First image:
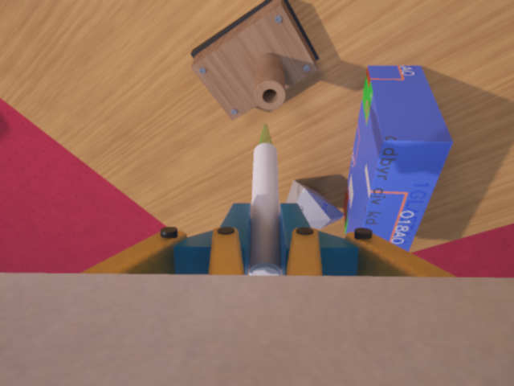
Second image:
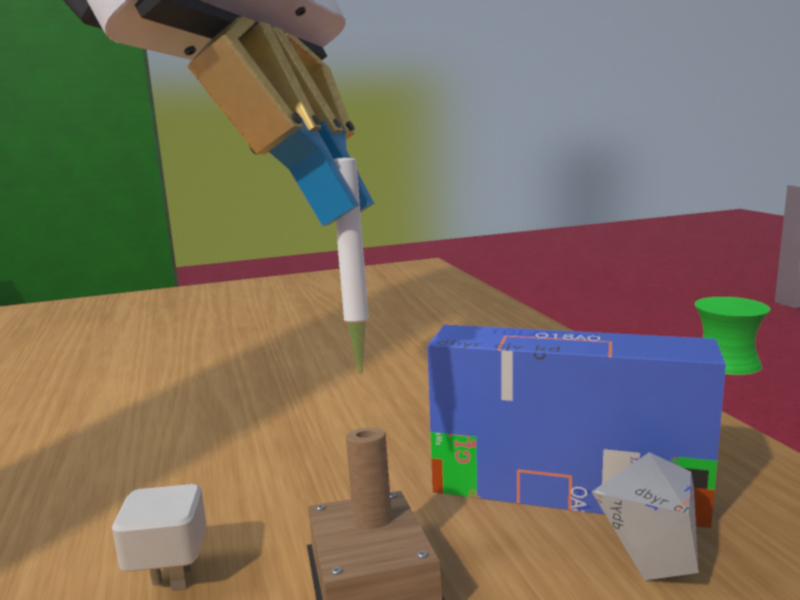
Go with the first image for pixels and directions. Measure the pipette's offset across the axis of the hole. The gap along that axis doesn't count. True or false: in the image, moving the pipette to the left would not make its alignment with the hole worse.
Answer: False

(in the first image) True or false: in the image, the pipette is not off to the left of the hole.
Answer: False

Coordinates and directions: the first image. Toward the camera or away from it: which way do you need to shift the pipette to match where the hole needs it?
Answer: Toward

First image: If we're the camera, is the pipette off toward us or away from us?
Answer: away from us

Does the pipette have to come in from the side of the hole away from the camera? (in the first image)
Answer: Yes
